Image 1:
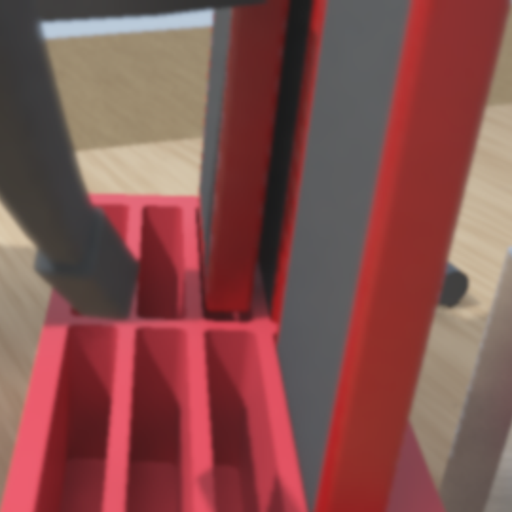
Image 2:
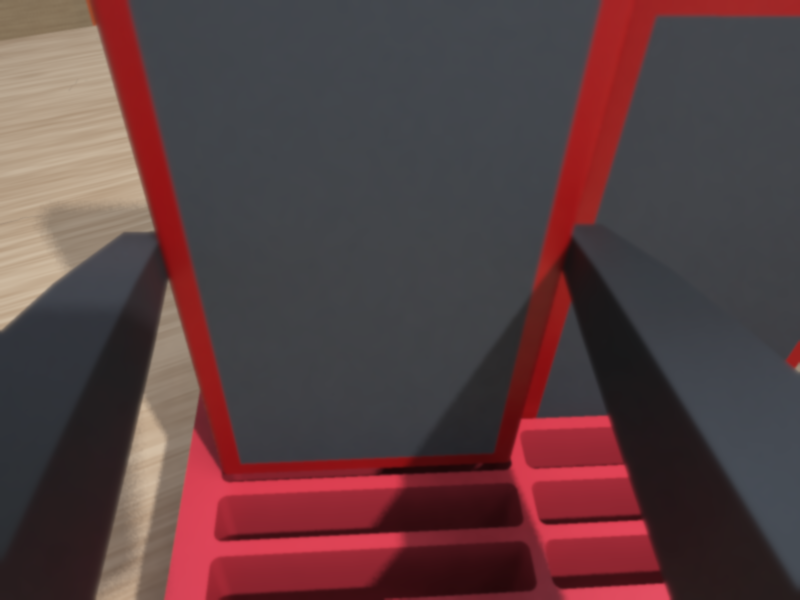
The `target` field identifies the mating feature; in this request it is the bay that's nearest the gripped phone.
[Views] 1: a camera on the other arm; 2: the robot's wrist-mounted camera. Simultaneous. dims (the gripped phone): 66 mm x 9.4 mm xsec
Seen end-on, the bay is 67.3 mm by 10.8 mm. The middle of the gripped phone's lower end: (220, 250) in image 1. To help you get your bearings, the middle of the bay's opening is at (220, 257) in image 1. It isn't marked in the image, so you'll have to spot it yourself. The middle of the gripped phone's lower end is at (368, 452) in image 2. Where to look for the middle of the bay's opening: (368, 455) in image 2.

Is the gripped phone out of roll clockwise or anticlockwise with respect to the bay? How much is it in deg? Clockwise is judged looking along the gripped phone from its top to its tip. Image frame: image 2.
0°
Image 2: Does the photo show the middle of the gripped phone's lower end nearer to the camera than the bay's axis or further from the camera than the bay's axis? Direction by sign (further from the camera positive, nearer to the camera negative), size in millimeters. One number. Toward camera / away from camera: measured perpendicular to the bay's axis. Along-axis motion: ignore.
-0.1
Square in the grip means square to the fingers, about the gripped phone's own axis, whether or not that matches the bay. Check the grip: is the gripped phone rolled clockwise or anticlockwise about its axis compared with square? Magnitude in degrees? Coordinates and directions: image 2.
0°
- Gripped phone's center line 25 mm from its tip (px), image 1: (231, 144)
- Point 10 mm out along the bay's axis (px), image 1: (224, 217)
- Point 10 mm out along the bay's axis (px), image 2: (368, 431)
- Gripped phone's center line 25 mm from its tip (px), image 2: (368, 386)
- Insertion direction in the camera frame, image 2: [-0.03, 0.71, 0.71]
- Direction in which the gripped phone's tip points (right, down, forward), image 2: [-0.03, 0.71, 0.71]
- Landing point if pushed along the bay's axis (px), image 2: (368, 456)
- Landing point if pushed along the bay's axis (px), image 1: (220, 257)
